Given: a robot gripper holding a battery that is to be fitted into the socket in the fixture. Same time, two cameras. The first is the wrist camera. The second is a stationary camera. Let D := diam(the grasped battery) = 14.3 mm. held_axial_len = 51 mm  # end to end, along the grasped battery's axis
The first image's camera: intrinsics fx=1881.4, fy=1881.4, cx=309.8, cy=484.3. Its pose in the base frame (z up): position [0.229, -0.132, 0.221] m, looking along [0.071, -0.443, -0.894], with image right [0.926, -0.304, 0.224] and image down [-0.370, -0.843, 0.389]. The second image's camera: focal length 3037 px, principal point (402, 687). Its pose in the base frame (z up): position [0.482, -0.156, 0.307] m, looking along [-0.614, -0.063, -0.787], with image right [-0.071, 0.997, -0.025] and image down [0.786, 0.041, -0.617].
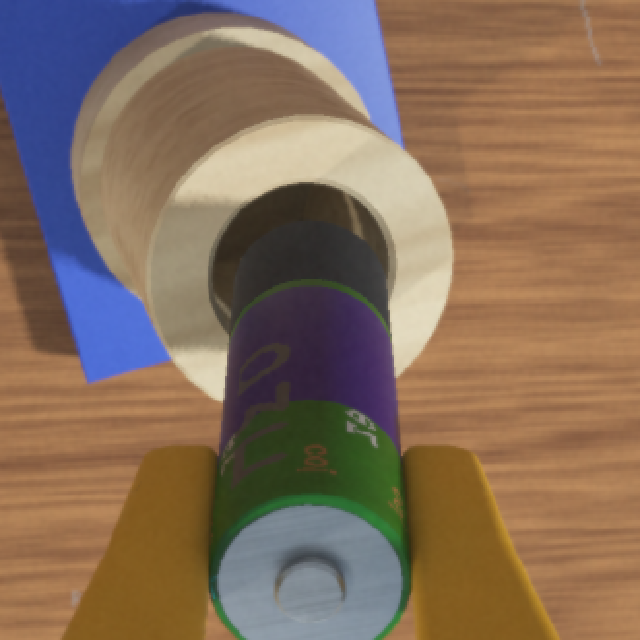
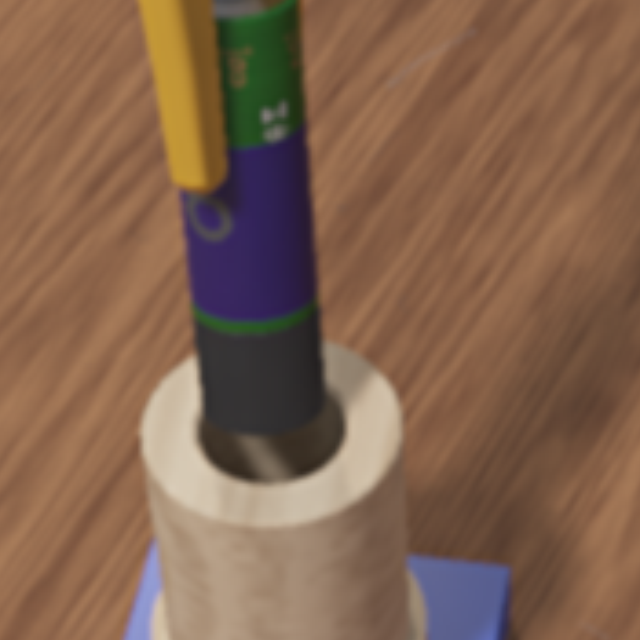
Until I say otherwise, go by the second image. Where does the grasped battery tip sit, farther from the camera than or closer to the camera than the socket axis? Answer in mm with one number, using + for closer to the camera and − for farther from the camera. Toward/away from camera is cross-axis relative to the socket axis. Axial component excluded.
-0.4
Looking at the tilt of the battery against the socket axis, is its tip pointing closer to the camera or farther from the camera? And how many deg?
14° closer
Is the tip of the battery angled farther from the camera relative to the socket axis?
no
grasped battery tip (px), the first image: (310, 290)
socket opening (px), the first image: (302, 273)
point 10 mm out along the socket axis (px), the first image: (327, 305)
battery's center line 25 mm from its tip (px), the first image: (310, 417)
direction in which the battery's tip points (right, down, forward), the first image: [0.00, -0.50, 0.87]
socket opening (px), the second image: (272, 425)
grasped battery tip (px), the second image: (264, 404)
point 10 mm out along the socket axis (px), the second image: (266, 363)
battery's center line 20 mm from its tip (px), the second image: (250, 247)
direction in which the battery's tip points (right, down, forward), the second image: [0.04, 0.79, 0.61]
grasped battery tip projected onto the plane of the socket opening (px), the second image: (265, 423)
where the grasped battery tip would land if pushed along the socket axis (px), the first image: (302, 280)
